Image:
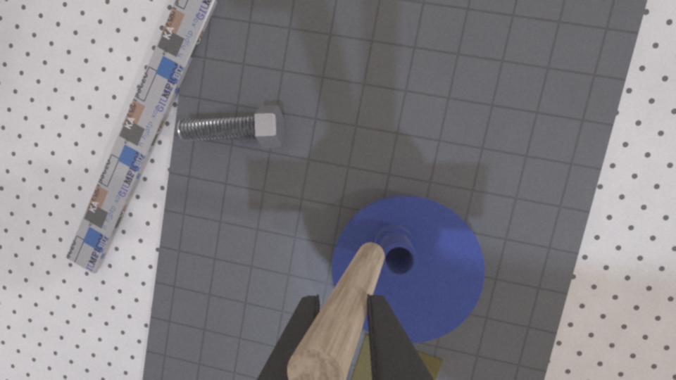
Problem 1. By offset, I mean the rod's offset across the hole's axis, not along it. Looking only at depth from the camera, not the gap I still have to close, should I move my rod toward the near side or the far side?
Toward the far side.
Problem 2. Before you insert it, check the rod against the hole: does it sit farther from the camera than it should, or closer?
Closer
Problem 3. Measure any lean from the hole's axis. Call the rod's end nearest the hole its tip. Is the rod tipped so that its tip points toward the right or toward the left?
Its tip points toward the right.
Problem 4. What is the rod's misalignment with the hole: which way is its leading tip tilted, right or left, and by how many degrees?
Right, 8 degrees
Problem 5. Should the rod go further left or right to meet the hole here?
right
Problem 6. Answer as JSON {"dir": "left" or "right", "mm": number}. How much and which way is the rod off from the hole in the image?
{"dir": "left", "mm": 11.0}
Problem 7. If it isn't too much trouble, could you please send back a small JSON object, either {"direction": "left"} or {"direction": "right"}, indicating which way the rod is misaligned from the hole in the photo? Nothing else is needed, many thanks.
{"direction": "left"}
